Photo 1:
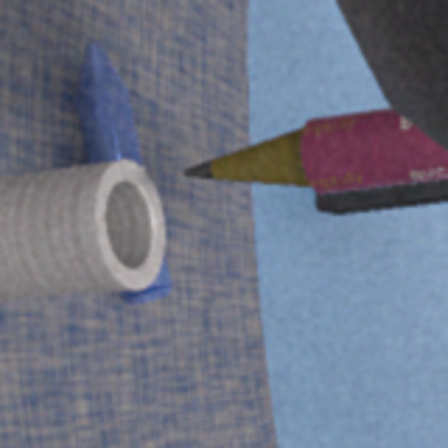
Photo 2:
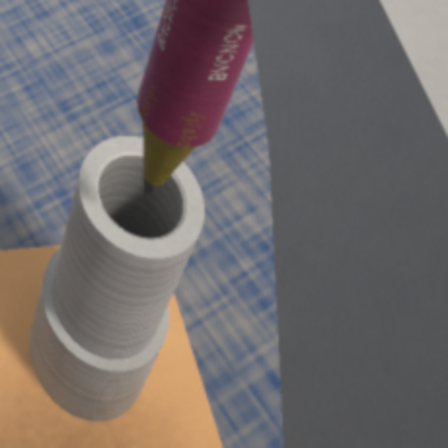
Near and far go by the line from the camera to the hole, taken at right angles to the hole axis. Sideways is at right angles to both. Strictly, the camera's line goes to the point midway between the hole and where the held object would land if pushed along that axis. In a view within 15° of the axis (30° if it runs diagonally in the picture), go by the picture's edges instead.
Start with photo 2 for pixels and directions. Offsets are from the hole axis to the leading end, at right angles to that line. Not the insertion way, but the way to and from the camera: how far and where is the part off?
8.5 mm too close to the camera

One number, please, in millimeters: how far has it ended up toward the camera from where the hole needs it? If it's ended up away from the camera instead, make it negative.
+8.5 mm
